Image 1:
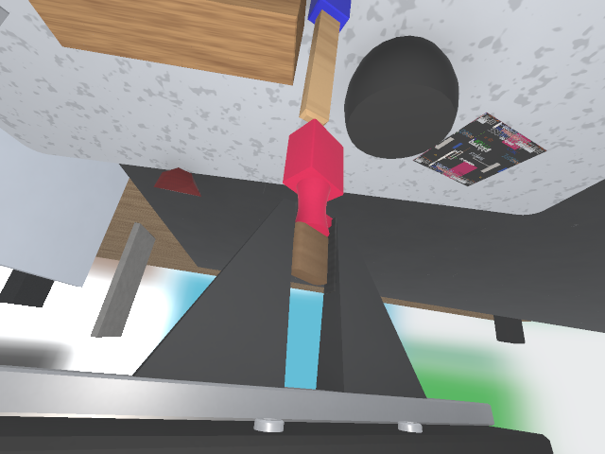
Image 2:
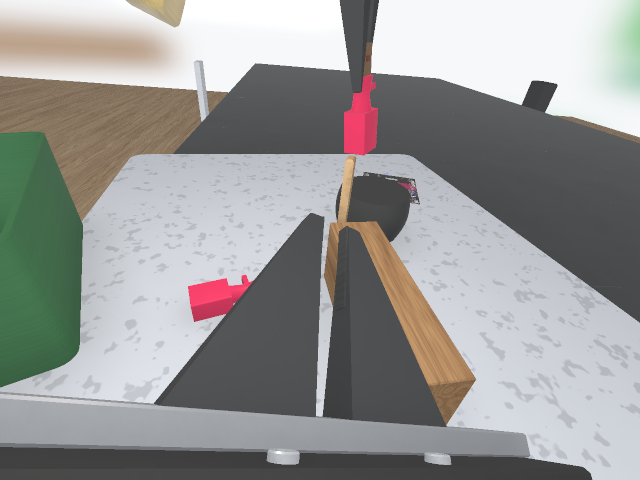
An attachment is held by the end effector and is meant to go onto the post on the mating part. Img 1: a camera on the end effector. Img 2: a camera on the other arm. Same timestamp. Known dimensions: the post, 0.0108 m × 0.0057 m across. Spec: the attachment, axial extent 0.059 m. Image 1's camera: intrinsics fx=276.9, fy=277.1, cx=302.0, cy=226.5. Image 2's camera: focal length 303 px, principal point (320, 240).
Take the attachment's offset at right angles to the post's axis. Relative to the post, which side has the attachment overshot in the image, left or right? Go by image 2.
Right
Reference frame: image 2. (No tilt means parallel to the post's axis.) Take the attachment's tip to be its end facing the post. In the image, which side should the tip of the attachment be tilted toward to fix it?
Left
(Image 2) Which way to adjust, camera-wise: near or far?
Near.
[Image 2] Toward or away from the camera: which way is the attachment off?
Away from the camera
